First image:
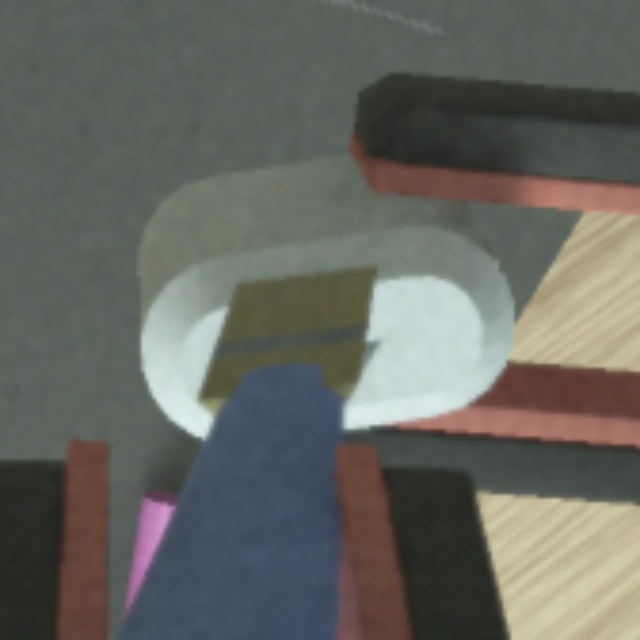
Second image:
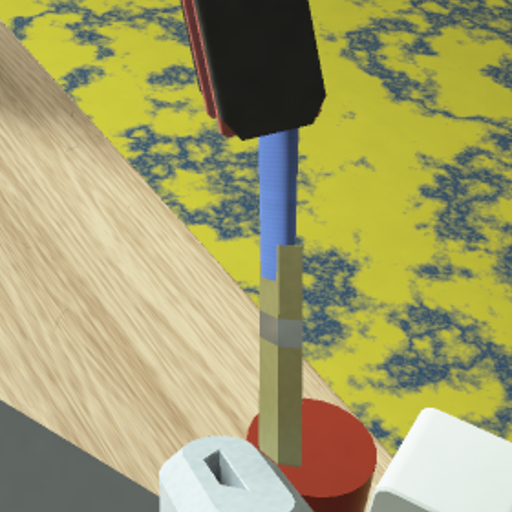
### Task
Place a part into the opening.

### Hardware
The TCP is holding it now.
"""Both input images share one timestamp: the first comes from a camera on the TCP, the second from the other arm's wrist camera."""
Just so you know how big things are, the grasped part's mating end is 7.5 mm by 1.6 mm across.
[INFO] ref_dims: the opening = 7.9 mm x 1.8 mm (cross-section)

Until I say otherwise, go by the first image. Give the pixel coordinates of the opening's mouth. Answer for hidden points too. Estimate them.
(311, 367)

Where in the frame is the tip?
(309, 288)

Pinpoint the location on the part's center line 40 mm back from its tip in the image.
(229, 621)

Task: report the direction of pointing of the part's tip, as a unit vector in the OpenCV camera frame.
[0.18, -0.10, 0.98]

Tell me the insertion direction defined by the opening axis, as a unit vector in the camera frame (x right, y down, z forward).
[0.03, -0.13, 0.99]

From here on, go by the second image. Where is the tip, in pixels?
(277, 456)

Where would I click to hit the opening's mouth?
(222, 470)

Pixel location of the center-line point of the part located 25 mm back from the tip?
(278, 159)

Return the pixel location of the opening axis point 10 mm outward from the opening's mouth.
(221, 358)

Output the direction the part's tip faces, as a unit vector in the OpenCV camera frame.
[0.01, 0.99, 0.11]

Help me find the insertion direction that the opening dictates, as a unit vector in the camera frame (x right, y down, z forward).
[0.03, 0.97, 0.26]

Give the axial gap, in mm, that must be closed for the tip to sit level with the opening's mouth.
0.9 mm

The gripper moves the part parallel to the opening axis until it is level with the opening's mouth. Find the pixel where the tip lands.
(277, 466)

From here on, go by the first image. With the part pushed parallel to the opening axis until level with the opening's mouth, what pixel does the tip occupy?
(308, 282)

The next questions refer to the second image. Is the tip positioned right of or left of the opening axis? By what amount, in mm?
right, 4.6 mm

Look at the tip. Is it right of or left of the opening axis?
right

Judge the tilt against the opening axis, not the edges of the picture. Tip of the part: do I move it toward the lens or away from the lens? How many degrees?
Away from the lens, 9°

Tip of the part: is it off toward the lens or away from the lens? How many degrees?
Toward the lens, 9°

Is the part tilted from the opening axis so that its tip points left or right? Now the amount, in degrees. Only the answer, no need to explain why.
0°

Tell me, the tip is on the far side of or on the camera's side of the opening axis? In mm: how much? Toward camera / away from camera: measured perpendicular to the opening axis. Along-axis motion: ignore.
far side, 0.8 mm

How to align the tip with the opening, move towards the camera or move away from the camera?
towards

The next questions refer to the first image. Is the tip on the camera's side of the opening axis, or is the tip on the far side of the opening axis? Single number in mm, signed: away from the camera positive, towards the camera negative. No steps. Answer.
-4.6

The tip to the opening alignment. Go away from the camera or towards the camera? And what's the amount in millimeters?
away, 4.6 mm

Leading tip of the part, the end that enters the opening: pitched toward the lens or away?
Away

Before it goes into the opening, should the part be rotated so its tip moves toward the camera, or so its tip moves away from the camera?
It should be rotated so its tip moves toward the camera.
